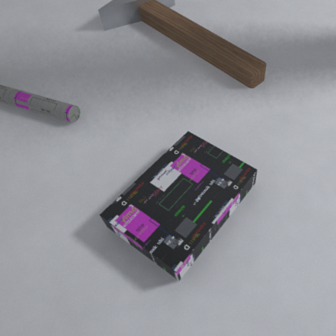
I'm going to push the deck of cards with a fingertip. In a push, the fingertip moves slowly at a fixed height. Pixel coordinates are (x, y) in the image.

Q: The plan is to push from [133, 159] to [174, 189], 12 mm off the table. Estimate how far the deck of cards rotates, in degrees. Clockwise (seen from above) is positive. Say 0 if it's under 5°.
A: 0
